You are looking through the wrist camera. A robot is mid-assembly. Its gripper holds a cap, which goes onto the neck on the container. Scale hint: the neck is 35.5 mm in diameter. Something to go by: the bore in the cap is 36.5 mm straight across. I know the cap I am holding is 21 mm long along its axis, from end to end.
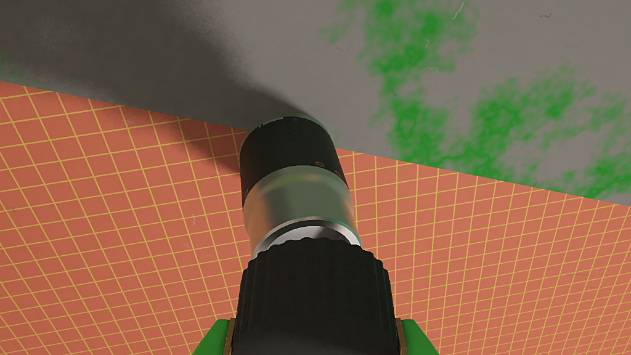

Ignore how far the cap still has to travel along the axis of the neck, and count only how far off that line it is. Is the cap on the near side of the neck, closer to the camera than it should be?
Yes

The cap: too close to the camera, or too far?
Too close

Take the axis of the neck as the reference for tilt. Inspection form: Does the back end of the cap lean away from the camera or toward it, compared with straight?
The back end leans 4° away from the camera.

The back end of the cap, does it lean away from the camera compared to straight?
Yes

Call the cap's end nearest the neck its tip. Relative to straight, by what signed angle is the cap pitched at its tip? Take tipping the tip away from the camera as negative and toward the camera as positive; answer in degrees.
+4°

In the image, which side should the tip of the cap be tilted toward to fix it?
Left

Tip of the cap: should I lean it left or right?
Left.

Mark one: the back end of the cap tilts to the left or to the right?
left
